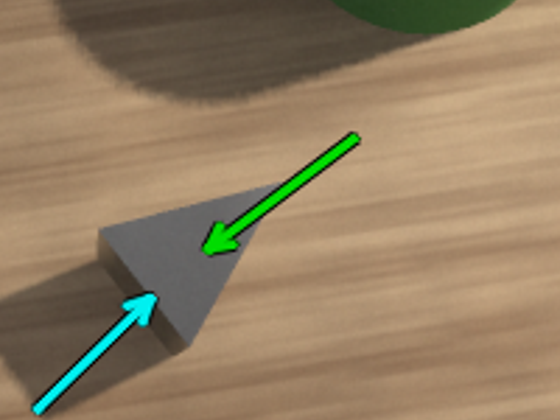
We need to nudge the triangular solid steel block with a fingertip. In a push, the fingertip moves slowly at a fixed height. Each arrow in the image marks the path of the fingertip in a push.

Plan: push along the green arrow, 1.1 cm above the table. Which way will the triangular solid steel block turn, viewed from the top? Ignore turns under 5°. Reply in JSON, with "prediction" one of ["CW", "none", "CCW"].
{"prediction": "none"}
